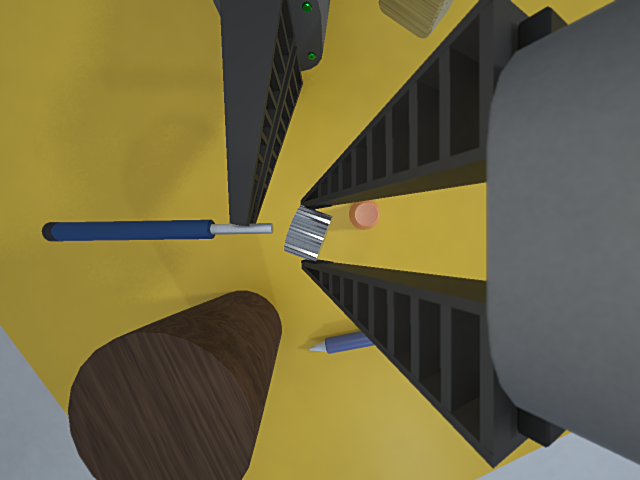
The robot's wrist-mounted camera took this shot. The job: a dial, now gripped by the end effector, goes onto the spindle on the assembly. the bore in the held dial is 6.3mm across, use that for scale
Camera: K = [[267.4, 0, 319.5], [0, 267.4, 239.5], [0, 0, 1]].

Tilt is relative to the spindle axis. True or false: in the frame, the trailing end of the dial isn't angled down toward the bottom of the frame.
False
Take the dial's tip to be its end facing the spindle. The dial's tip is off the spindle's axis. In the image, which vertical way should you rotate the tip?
Down
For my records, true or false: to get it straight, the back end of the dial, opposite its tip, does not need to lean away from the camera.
False
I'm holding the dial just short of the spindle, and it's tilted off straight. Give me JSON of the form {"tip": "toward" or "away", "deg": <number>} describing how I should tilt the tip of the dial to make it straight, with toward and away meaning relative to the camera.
{"tip": "toward", "deg": 2}
